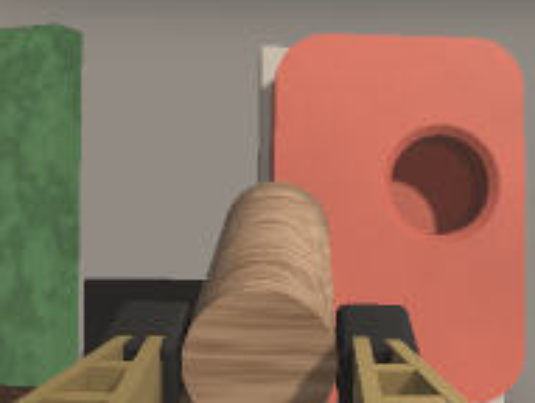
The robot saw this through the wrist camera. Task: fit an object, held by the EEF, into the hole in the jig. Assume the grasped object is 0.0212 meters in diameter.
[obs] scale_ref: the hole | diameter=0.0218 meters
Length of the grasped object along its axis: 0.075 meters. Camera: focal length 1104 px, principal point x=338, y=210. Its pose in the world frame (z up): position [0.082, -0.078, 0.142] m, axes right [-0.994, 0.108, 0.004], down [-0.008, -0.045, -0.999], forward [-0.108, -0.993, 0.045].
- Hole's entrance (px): x=441, y=184
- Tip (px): x=276, y=232
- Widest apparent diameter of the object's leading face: 105 px
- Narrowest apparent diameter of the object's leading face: 101 px
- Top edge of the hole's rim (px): x=441, y=133
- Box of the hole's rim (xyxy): [391, 134, 490, 234]
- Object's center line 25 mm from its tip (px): x=272, y=265
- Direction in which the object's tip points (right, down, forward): [-0.02, -0.22, 0.98]
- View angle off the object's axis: 14°
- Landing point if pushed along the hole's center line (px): x=273, y=233
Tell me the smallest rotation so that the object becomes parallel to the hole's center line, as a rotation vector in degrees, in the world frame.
[15, 0, 5]
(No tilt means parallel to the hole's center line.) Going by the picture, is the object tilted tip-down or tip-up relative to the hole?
tip-up
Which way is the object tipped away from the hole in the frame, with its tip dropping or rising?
rising
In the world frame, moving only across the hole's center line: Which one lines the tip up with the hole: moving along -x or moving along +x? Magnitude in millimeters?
35.9 mm -x
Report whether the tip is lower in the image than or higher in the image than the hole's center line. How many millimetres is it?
10.7 mm lower
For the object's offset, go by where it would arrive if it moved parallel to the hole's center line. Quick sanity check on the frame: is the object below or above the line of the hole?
Below
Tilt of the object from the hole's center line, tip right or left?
Right
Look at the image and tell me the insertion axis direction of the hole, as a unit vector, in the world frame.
[0.00, -1.00, 0.00]
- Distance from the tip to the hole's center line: 37.5 mm
